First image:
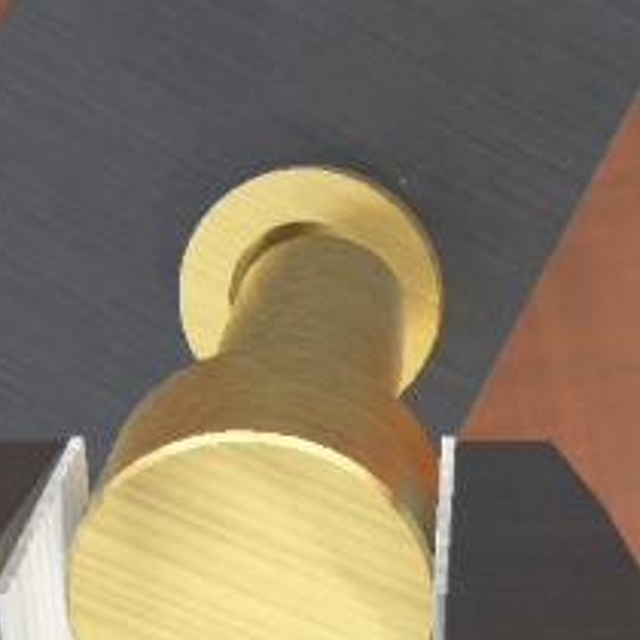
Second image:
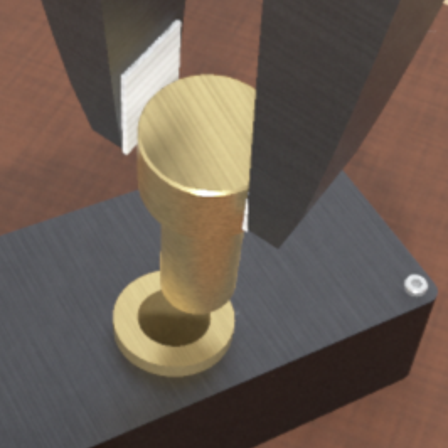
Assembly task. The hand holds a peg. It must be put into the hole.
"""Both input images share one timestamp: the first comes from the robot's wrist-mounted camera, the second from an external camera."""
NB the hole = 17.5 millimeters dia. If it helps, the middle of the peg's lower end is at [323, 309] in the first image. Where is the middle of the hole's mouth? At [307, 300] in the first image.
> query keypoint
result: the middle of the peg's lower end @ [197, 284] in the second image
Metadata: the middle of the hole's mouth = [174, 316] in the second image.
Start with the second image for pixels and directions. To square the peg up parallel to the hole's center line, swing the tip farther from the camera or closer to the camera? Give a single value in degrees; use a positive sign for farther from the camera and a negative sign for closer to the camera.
-11.1
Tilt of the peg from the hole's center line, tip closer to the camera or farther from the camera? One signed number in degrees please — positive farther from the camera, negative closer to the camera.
11.1
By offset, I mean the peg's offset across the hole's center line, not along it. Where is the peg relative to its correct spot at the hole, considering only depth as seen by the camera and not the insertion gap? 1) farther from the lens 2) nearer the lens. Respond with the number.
2
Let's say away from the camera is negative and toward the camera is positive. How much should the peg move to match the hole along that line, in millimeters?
-1 mm
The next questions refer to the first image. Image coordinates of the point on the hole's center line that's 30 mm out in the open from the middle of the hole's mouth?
[244, 359]
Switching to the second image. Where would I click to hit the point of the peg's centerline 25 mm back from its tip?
[202, 228]
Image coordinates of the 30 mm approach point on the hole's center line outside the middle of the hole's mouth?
[180, 233]
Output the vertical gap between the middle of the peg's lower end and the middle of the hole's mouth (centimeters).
1.4
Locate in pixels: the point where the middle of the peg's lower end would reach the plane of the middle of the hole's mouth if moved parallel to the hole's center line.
[194, 321]
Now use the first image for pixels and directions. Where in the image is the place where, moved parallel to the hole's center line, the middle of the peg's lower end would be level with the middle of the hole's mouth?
[348, 284]
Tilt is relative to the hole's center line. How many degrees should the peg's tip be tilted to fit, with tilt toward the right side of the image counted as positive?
5.6°
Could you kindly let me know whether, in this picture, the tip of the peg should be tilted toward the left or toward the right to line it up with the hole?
The tip should be tilted toward the right.
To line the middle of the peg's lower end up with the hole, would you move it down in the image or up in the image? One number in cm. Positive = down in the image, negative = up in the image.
0.2
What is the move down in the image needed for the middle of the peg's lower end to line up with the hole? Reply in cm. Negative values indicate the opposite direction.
0.2
